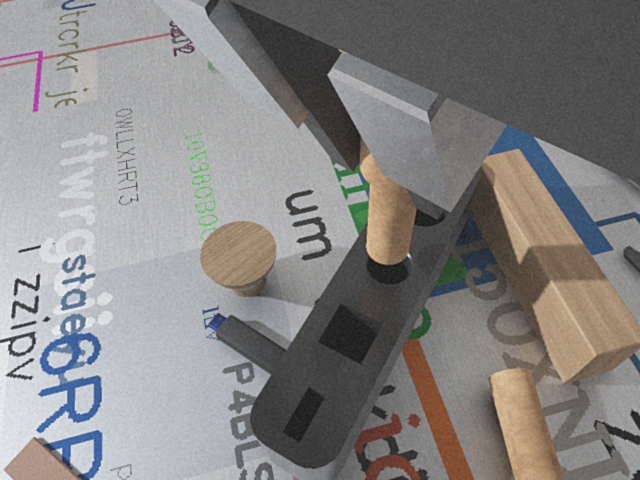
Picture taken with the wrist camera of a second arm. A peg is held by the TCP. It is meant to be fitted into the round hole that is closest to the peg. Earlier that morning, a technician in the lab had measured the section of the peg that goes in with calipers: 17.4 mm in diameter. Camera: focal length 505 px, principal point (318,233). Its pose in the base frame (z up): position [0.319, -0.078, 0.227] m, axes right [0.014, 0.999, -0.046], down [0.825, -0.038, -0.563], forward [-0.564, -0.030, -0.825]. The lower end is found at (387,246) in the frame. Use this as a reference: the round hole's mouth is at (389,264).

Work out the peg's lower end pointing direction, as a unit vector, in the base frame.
[0.00, 0.00, -1.00]

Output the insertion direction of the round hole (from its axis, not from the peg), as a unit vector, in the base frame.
[0.00, 0.00, -1.00]

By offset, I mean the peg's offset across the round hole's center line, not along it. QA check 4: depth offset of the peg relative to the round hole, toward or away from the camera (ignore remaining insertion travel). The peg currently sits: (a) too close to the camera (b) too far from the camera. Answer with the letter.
b

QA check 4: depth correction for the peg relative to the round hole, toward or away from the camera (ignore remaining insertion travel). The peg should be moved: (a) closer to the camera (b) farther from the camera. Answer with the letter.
a

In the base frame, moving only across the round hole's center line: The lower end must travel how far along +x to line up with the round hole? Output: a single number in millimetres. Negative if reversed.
1

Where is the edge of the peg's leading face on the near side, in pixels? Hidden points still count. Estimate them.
(385,264)

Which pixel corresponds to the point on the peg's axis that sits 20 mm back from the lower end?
(391,217)

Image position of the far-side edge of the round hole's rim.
(391,246)

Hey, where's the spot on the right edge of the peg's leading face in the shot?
(408,249)

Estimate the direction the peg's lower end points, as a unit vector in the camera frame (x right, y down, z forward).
[0.05, 0.56, 0.82]

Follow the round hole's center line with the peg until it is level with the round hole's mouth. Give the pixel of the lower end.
(385,262)

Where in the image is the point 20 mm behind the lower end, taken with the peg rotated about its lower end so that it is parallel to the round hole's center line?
(391,217)

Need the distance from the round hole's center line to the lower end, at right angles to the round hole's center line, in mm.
2
